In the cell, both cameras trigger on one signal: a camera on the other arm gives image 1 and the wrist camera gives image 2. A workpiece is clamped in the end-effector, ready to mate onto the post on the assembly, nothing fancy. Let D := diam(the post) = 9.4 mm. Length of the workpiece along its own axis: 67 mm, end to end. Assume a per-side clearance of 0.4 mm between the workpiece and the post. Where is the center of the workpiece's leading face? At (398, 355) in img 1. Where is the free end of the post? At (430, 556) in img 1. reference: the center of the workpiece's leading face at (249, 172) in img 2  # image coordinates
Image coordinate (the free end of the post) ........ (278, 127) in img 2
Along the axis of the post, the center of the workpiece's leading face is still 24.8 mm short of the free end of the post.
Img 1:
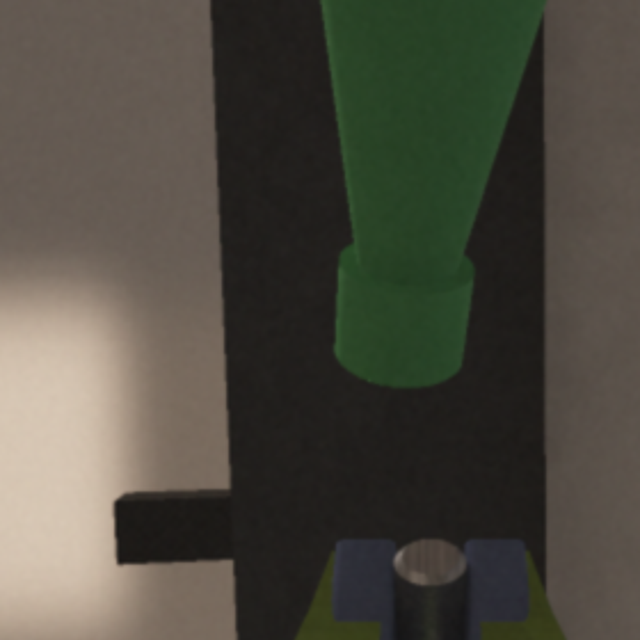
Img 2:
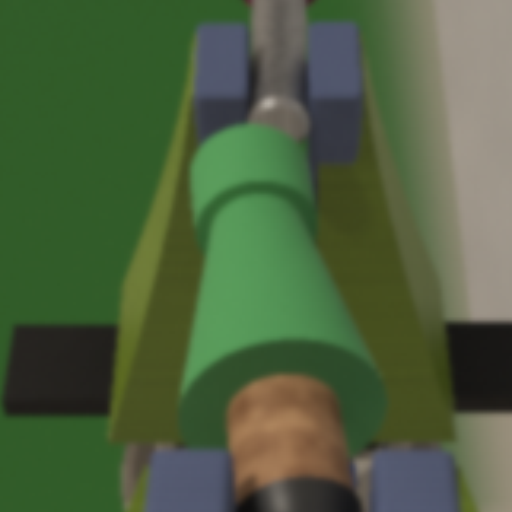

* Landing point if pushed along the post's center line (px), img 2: (252, 80)
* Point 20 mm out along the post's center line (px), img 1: (430, 421)
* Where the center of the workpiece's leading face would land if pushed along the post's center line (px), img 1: (402, 520)

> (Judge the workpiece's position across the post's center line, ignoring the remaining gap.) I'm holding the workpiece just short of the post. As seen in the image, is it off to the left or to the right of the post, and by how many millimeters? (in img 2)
To the left, 4 mm

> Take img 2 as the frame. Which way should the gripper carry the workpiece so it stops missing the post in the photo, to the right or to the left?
It should carry it to the right.
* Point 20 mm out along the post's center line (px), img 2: (278, 202)

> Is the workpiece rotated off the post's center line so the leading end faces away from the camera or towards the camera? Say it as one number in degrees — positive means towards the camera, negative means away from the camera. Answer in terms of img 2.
4
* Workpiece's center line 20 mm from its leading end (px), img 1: (413, 197)
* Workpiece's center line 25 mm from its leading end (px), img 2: (267, 299)

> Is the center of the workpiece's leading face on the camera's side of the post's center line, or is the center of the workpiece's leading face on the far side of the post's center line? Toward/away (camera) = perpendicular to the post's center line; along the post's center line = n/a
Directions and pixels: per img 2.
Camera's side

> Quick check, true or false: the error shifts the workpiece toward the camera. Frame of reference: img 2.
True

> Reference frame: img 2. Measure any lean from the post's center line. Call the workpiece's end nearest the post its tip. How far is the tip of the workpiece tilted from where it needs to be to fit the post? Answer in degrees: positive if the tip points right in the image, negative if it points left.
-6°

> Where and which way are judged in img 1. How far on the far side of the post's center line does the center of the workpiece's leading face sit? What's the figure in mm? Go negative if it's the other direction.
8

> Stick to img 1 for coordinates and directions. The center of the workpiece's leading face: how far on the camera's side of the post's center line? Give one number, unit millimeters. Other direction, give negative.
-8
